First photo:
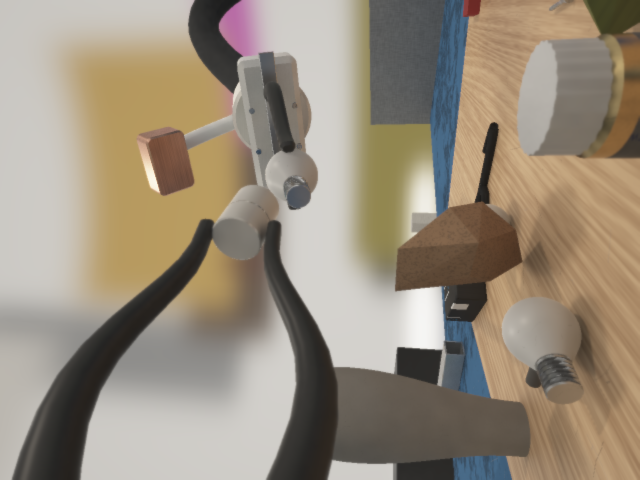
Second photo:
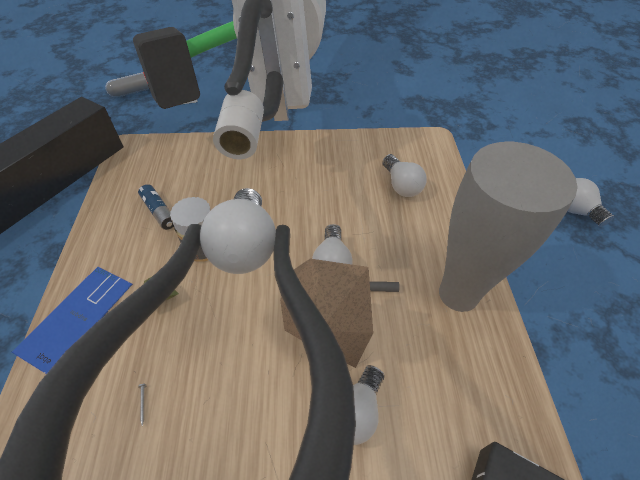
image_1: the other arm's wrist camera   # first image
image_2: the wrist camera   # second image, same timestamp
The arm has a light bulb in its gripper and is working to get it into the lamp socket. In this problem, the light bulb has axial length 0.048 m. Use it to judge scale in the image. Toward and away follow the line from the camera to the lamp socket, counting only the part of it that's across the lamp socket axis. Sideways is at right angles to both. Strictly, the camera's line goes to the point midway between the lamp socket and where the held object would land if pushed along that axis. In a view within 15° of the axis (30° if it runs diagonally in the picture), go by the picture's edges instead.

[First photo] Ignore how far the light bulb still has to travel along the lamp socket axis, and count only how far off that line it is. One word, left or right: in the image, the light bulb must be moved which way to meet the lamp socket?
left

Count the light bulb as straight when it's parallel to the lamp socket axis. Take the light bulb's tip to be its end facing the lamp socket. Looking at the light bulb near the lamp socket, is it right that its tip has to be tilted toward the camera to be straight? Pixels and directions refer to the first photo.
No

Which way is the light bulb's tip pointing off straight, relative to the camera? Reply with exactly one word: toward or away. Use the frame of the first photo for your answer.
toward

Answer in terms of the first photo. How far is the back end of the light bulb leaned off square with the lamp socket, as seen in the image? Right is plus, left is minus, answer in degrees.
-15°
